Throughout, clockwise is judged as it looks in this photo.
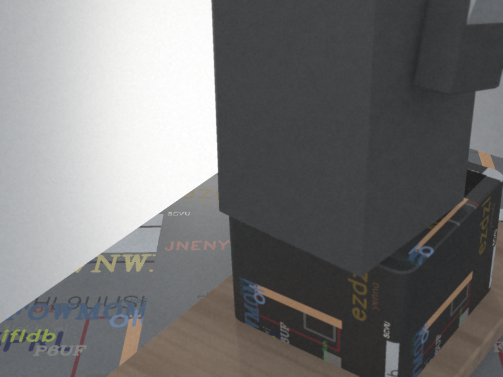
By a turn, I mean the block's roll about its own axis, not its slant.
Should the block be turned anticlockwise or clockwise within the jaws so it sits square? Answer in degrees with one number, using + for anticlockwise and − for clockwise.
-0.1
